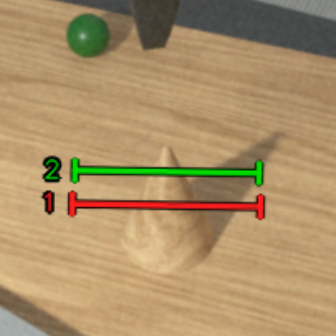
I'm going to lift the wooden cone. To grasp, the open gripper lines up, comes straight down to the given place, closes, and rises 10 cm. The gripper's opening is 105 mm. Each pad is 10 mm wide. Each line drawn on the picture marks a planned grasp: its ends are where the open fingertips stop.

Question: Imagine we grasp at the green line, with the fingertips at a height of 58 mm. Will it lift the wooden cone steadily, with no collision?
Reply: Yes.
